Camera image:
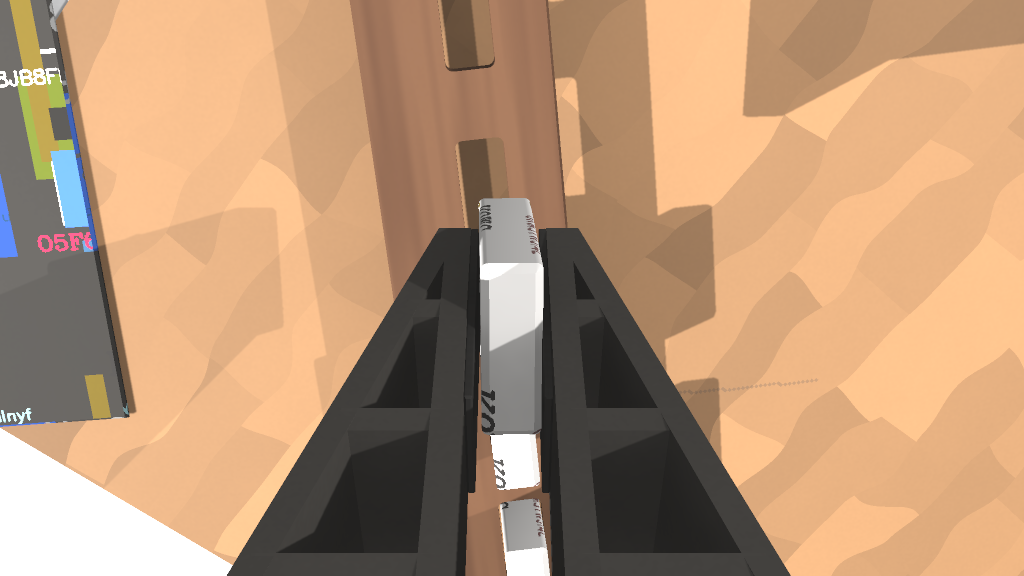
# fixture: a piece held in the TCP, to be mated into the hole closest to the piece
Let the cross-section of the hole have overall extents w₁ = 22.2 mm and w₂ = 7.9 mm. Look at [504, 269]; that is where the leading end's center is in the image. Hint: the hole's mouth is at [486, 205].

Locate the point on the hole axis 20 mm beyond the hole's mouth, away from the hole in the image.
[491, 241]

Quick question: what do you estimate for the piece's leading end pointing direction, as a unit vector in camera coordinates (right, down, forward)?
[-0.03, -0.33, 0.94]

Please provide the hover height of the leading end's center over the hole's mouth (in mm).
25.2

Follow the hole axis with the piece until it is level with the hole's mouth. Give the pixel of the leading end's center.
[495, 221]

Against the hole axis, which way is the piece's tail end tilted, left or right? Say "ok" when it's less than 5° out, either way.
ok

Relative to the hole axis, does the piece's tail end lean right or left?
Left

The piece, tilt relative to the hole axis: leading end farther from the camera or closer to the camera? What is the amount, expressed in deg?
1° farther

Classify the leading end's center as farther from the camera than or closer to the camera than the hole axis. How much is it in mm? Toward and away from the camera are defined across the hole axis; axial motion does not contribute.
2.9 mm farther

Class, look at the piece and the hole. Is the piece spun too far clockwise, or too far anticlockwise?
clockwise

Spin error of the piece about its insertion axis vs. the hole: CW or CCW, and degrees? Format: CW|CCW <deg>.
CW 6
